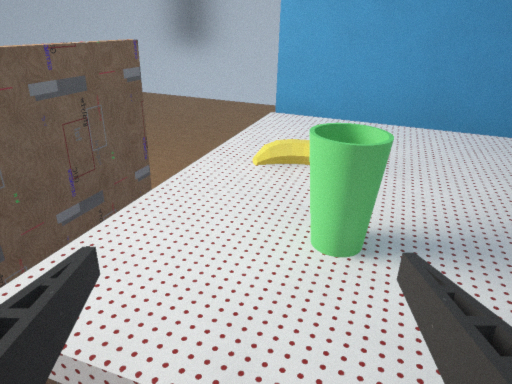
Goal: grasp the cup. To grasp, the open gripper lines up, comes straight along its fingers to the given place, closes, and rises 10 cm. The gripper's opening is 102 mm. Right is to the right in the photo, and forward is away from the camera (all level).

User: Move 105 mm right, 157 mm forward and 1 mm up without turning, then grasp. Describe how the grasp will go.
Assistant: A finger hits the cup on the way in.

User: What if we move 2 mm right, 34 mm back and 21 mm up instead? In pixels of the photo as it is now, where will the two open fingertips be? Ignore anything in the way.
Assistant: [39, 270] and [473, 278]

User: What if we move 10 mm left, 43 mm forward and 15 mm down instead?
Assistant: [116, 233] and [338, 238]

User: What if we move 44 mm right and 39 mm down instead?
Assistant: [229, 348] and [494, 352]

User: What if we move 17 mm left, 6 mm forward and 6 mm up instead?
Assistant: [54, 234] and [349, 240]

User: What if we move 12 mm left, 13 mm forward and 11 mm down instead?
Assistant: [85, 264] and [352, 269]
